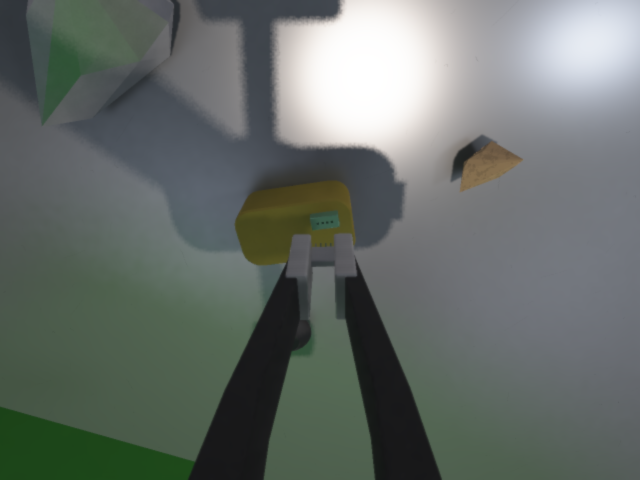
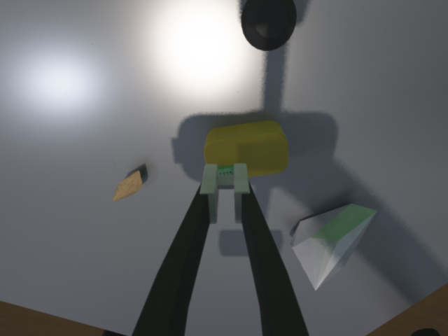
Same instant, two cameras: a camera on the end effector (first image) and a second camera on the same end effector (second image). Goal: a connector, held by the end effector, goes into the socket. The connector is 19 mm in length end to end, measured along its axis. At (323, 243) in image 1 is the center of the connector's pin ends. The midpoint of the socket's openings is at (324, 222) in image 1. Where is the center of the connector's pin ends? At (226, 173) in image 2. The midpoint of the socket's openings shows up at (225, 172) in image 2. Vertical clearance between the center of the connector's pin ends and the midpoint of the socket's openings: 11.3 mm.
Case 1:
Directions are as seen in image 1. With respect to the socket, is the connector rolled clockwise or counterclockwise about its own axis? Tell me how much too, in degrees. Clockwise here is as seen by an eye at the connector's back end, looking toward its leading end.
Clockwise, 7 deg
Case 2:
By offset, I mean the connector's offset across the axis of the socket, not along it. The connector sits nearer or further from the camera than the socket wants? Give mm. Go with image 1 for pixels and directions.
Further, 6.5 mm.
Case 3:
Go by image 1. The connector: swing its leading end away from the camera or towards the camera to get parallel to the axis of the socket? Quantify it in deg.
0 deg
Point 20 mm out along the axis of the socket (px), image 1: (324, 241)
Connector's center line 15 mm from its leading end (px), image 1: (322, 259)
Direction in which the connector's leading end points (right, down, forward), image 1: [0.00, -0.49, 0.87]
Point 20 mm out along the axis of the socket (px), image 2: (225, 186)
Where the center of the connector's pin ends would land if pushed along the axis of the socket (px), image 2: (226, 165)
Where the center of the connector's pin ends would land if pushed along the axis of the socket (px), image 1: (323, 233)
